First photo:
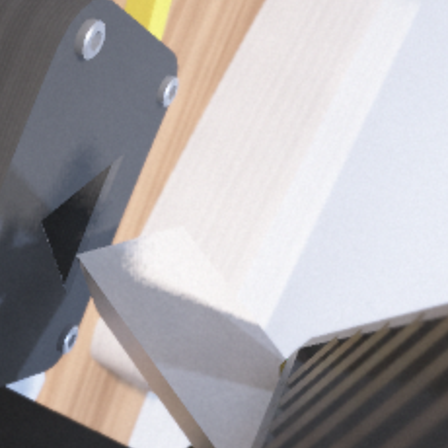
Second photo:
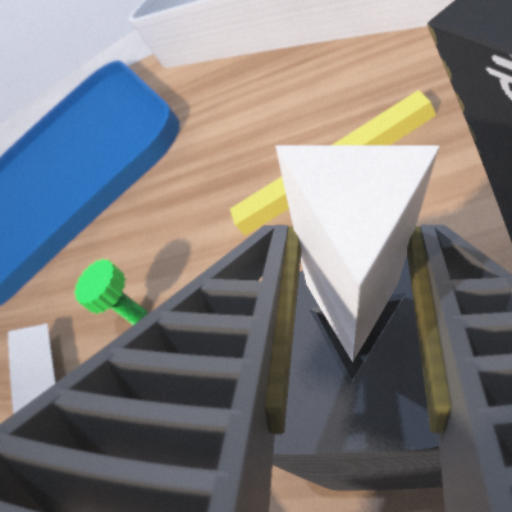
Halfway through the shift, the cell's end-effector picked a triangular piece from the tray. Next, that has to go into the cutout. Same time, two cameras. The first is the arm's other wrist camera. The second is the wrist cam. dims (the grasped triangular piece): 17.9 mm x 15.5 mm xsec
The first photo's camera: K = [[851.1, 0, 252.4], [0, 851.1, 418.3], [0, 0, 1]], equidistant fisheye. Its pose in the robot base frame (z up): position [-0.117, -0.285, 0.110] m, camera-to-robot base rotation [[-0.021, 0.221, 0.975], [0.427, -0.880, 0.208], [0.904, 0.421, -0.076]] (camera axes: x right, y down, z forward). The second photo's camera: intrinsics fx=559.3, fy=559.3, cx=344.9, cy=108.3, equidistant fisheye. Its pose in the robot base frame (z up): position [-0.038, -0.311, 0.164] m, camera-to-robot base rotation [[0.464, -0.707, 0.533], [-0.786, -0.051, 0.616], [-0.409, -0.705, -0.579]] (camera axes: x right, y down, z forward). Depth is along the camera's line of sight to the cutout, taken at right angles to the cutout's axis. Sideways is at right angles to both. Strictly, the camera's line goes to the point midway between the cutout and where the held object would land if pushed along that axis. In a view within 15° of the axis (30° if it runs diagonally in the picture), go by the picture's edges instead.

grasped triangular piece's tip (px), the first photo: (119,264)
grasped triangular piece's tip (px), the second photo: (352,310)
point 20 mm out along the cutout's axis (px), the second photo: (309,280)
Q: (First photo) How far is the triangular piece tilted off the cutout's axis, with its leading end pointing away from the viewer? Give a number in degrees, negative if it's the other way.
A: 13
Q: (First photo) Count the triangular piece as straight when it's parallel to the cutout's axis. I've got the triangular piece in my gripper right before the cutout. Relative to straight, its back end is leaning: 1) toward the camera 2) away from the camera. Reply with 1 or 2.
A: 1
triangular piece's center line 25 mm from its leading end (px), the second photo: (354,273)
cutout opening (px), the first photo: (79,224)
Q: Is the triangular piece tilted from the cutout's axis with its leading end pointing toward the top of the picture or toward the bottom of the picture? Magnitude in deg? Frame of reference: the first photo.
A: 26° up
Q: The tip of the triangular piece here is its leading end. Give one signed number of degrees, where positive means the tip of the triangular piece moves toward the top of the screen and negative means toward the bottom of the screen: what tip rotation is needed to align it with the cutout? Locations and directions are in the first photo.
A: -26
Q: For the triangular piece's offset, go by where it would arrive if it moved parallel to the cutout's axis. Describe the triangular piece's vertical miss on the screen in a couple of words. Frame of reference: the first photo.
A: Too far down
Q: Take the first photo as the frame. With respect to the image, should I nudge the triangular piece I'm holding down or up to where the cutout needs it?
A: up
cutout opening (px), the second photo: (354,328)
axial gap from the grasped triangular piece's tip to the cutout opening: 8 mm
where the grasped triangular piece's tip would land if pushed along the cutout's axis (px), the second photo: (367,326)
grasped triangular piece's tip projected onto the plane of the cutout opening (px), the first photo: (71,244)
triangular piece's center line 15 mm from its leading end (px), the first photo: (180,348)
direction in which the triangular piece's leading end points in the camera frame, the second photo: [0.00, 0.56, 0.83]
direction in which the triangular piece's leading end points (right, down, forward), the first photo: [-0.58, -0.78, 0.22]
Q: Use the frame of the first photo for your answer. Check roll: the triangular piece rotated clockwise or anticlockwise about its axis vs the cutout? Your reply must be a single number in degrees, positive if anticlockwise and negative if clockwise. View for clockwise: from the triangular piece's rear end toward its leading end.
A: 1
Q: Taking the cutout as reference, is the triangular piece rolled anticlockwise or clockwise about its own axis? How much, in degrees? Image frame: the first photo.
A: 1° anticlockwise
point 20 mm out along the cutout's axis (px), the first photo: (209,280)
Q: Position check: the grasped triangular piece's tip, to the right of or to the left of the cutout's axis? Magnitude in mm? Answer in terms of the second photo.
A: 2 mm right
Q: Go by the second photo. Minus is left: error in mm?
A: 2 mm
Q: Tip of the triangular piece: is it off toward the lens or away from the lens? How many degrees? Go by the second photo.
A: Away from the lens, 28°
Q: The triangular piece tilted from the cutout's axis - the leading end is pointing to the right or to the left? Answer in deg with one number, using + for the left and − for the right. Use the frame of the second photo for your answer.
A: 9
